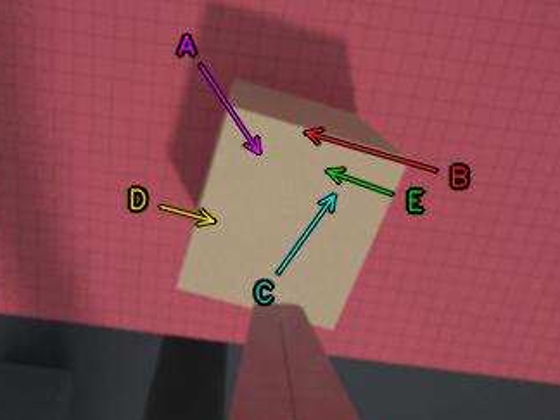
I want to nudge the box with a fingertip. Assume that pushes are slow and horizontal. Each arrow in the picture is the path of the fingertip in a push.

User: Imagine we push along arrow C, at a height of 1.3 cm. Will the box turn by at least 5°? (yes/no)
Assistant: yes
